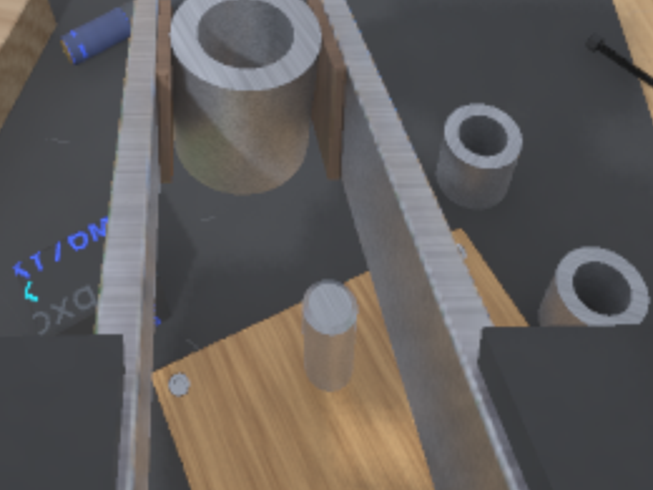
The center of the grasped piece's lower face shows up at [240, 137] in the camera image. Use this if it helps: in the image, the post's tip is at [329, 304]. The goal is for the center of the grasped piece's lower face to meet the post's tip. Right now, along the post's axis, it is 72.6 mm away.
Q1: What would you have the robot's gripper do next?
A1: Tilt the grasped piece's back end 5° left and 5° to the near side, pivoting on its bottom. Shift the grasped piece 13.7 mm right and 4.9 mm to the far side. Then push it straight on.

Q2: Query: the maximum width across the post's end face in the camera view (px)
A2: 44

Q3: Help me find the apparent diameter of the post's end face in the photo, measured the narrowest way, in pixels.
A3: 41

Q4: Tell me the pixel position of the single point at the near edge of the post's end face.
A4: [331, 326]

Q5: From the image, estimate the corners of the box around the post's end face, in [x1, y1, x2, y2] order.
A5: [308, 283, 351, 326]

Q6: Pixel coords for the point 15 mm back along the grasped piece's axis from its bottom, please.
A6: [243, 67]

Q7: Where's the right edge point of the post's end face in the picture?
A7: [351, 304]

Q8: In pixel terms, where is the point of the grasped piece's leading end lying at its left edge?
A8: [174, 135]

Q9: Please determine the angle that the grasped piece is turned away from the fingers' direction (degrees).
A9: 69

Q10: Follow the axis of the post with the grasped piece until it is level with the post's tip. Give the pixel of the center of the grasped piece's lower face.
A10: [263, 328]

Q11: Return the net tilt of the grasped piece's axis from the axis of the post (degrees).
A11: 7
